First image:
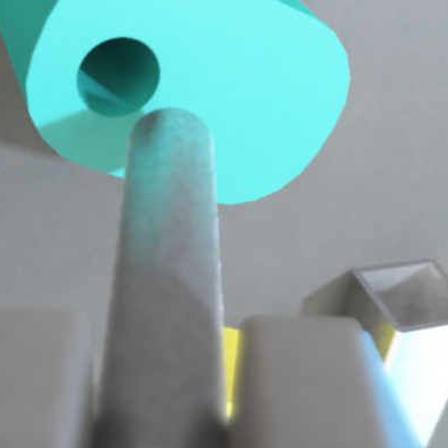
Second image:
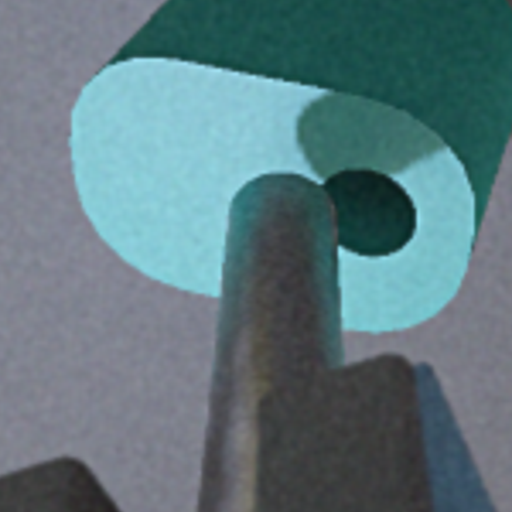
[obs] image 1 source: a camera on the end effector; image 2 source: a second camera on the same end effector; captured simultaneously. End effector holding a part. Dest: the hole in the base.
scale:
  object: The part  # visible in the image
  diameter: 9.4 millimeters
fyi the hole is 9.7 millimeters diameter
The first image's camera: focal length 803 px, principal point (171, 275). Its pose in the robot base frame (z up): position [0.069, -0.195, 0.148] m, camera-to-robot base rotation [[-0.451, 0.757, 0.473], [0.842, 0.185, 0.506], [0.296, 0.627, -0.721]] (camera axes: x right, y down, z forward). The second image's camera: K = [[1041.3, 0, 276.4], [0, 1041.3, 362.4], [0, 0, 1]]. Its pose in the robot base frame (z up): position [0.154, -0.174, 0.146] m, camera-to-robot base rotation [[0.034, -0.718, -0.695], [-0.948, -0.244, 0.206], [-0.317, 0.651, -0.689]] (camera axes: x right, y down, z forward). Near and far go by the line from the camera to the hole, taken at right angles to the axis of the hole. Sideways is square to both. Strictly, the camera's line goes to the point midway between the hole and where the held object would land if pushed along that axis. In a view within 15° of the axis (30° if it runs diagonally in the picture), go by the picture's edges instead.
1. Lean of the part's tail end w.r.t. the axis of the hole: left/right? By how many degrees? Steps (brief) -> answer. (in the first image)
Tip at (170, 146)
30 mm back along its center line: (164, 328)
If it were straight, that would be at (277, 330)
The difference has a component of 95.3 px left
At about 12.16 px/mm, that's 95.3 / 12.16 = 7.8 mm
Its tail end leans asin(7.8 / 30) = 15° that way, so its tip points right
=> left, 15 degrees

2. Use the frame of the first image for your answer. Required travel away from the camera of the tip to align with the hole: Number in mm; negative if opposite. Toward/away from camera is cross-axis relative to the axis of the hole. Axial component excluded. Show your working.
The first image: tip at (170, 146), hole at (118, 78)
The second image: tip at (281, 220), hole at (365, 214)
Let g be the gap along the axis, d the offset away from the first image's camera, and s the offset to the right in the first image
s ≈ 1.3 mm
In the first image it looks 9.1 mm out along the axis: 0.5 g + 0.87 d - 0.01 s = 9.1
In the second image it looks 3.5 mm out along the axis: 0.6 g - 0.3 d + 0.74 s = 3.5
Solving: g = 7.4 mm, d = 6.2 mm
=> -6.2

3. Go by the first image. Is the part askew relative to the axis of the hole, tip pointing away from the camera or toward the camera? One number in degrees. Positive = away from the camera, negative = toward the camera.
10
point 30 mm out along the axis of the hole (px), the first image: (207, 237)
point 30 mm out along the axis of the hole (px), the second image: (257, 443)
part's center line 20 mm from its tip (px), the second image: (278, 363)
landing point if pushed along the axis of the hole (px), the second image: (307, 175)
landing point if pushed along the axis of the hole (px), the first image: (152, 114)

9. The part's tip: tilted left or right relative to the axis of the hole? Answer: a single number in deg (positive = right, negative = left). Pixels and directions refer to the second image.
-14

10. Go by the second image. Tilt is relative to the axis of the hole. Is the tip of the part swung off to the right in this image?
No.

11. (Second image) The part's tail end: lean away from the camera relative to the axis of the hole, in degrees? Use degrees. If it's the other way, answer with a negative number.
-11

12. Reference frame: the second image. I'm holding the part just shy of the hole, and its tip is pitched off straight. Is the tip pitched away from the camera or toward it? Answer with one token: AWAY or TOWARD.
AWAY
